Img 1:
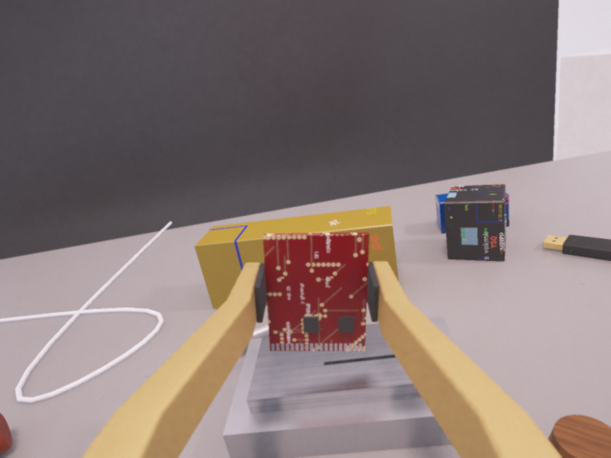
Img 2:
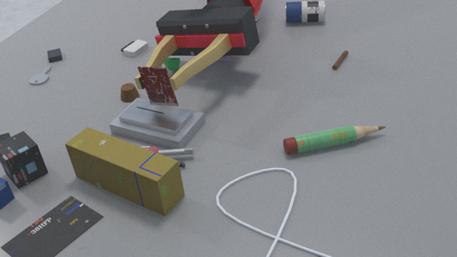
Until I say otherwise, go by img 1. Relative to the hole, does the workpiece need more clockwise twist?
Yes.
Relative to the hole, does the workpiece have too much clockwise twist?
No.
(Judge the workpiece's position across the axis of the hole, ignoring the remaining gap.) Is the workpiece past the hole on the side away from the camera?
No
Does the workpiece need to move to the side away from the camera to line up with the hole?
Yes
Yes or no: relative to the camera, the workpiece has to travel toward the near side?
No
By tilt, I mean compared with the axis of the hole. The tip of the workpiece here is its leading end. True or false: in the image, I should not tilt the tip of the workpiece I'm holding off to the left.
True
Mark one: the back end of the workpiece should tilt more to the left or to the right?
left
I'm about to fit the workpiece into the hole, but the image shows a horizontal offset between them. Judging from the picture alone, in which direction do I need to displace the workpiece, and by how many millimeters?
Right, 21.2 mm.
